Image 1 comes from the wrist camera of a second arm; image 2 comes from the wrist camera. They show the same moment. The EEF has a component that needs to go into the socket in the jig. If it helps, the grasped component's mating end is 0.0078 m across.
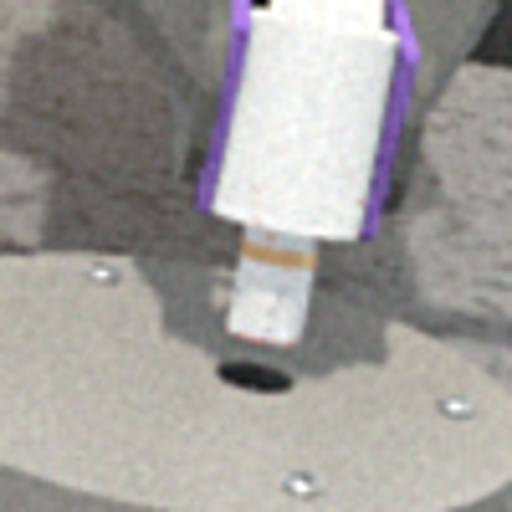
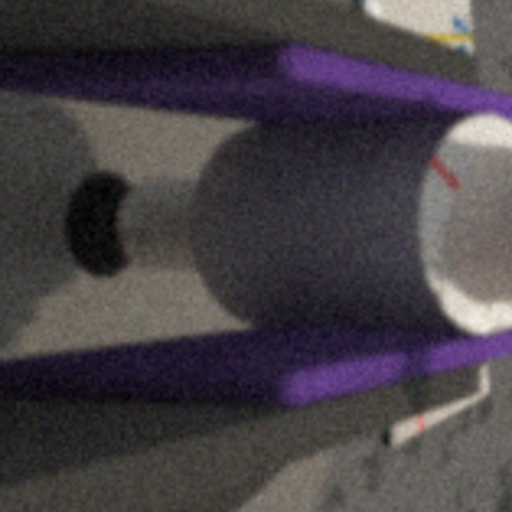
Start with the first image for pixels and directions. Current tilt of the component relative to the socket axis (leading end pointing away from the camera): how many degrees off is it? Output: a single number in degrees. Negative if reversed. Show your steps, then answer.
If it were straight, the component would be seen about 70° from end-on
It's seen about 80° from end-on
Its tail end leans 80 - 70 = 10° farther from the camera, so its leading end points closer to the camera
So: -10
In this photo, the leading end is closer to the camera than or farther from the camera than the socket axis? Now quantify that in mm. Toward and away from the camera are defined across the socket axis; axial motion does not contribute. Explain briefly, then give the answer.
The first image: leading end at (262, 335), socket at (254, 377)
The second image: leading end at (155, 225), socket at (105, 224)
Let g be the gap along the axis, d the offset away from the first image's camera, and s the offset to the right in the first image
s ≈ 0.0 mm
In the first image it looks 4.6 mm out along the axis: 0.93 g + 0.36 d = 4.6
In the second image it looks 3.6 mm out along the axis: 0.76 g - 0.65 d + 0.07 s = 3.6
Solving: g = 4.9 mm, d = 0.2 mm
So: 0.2 mm farther
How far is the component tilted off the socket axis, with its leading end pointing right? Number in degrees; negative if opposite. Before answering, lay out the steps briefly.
Leading end at (262, 335)
30 mm back along its center line: (318, 56)
If it were straight, that would be at (315, 63)
The difference has a component of 1.5 px right
At about 9.75 px/mm, that's 1.5 / 9.75 = 0.2 mm
Its tail end leans asin(0.2 / 30) = 0° that way
So: 0
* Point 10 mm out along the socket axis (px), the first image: (271, 291)
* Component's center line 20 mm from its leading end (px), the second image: (345, 225)
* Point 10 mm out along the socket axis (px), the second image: (209, 227)
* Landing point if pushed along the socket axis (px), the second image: (104, 224)
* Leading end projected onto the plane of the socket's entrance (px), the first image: (254, 377)
